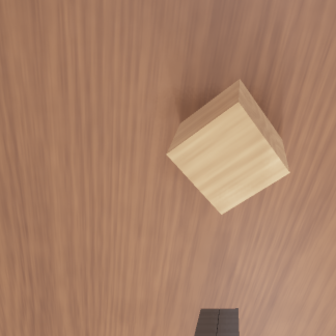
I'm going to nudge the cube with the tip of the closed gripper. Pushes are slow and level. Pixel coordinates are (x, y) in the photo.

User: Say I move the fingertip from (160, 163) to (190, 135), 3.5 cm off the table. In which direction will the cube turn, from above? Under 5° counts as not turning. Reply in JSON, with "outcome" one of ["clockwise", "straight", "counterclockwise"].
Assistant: {"outcome": "clockwise"}
